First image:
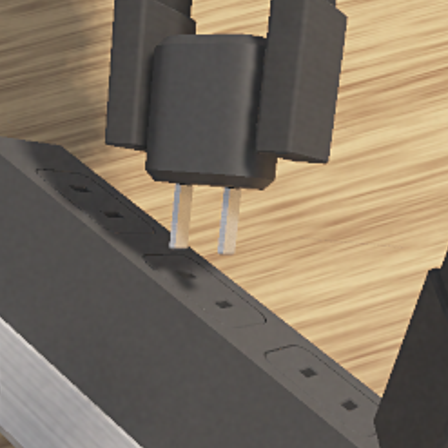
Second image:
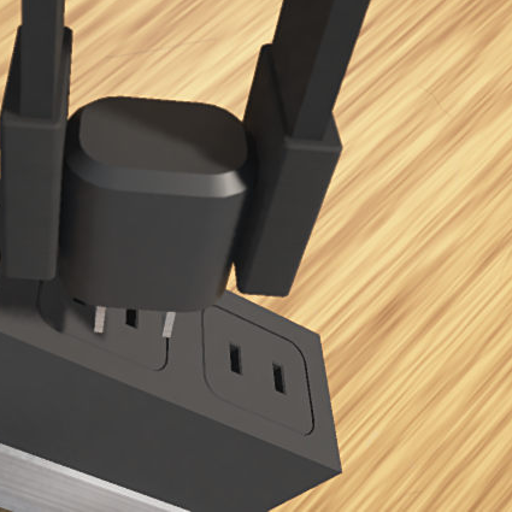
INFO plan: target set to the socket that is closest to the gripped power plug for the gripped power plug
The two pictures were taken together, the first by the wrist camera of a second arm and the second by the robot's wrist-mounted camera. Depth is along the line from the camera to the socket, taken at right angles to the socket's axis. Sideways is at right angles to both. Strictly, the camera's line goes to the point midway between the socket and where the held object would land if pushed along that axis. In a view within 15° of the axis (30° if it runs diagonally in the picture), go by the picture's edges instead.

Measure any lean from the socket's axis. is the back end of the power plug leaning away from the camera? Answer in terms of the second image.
no
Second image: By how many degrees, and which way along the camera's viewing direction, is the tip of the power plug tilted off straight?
16° away from the camera
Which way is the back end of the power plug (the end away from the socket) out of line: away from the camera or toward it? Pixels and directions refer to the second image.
Toward it
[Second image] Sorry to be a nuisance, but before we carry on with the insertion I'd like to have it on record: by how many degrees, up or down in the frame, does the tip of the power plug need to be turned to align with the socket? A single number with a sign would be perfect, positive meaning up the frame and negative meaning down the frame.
+23°
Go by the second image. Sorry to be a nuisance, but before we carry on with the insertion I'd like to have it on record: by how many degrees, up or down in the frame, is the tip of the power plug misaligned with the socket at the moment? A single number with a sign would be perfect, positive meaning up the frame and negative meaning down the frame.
-23°
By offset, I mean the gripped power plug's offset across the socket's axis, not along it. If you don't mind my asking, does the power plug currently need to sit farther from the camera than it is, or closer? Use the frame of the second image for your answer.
farther
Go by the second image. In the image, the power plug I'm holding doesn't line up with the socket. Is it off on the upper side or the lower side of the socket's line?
lower
